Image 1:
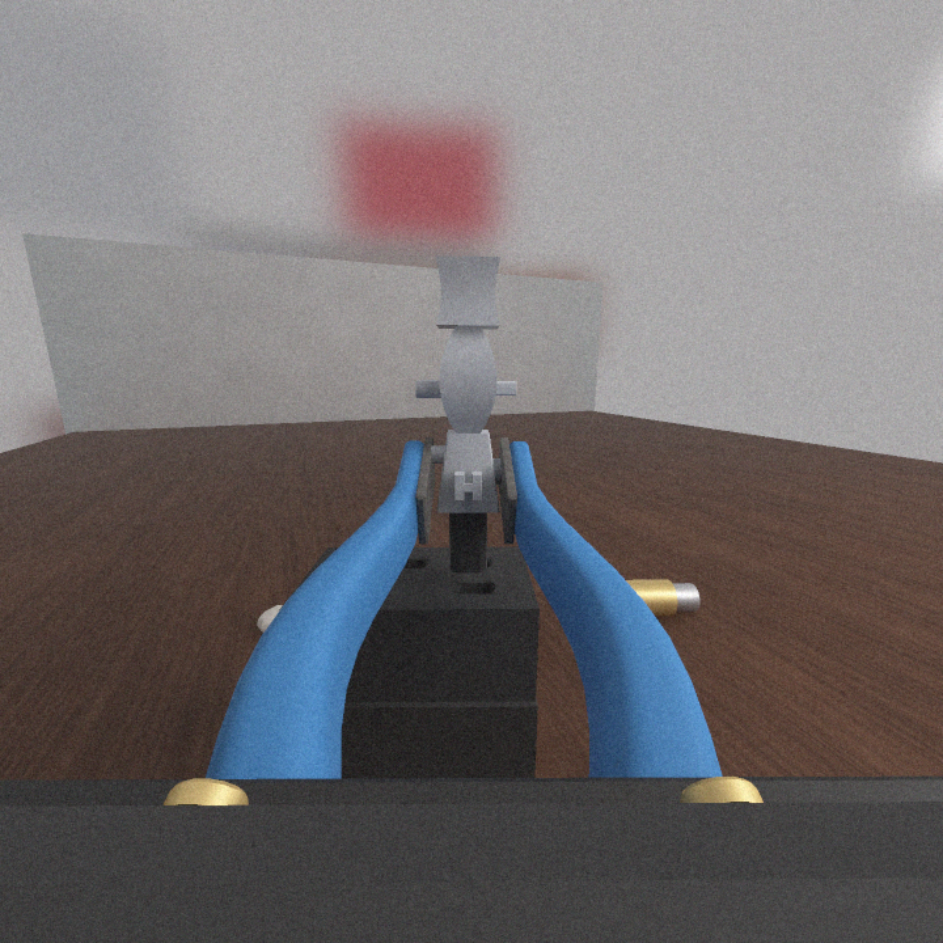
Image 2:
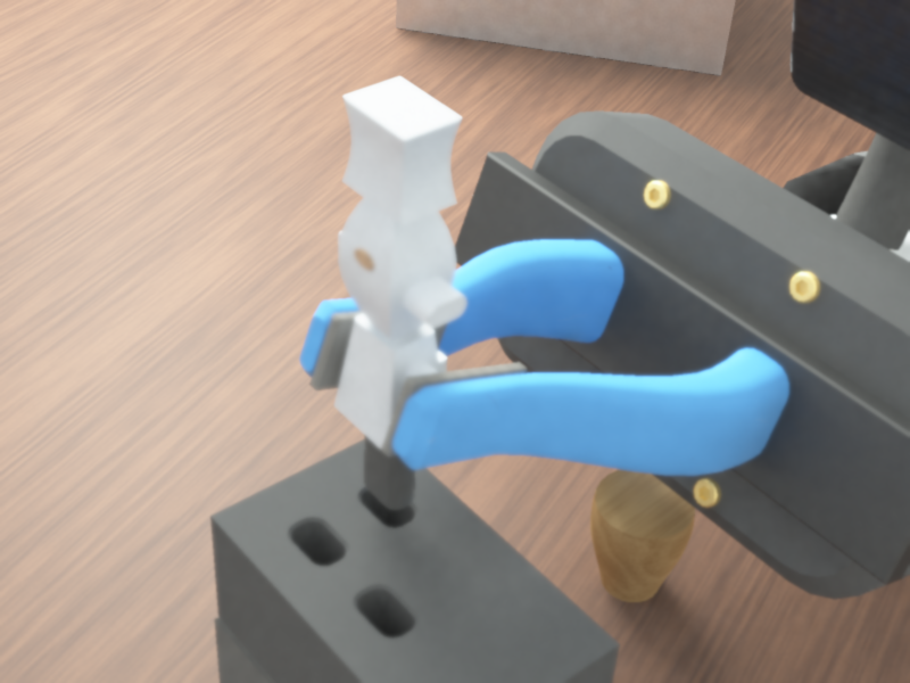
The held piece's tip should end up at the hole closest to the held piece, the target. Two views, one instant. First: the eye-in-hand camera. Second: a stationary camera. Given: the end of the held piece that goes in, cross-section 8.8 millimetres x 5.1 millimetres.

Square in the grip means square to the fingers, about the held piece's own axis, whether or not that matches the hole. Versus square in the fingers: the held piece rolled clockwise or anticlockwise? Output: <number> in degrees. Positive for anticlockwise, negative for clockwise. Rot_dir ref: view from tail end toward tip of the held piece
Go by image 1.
0
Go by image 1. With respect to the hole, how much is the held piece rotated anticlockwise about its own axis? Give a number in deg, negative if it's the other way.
0
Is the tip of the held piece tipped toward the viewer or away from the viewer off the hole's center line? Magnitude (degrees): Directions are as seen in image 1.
0 degrees
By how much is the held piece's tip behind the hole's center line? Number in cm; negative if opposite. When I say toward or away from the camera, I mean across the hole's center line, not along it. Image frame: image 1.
0.08
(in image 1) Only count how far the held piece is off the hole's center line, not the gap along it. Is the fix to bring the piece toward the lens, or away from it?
Toward the lens, 0.8 mm.
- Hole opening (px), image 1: (473, 586)
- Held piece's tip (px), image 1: (468, 568)
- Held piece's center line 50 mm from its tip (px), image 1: (468, 349)
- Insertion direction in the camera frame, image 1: [0.00, 0.97, 0.23]
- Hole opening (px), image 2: (387, 504)
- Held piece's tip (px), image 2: (388, 490)
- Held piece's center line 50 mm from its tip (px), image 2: (398, 221)
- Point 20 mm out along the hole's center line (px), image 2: (391, 408)
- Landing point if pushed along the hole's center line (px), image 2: (388, 511)
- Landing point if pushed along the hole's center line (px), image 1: (468, 585)
